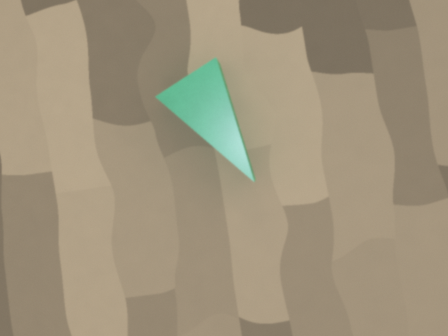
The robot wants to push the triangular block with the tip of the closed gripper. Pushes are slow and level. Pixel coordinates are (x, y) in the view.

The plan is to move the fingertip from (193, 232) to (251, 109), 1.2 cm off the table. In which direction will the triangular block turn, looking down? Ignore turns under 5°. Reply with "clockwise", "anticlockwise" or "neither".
anticlockwise
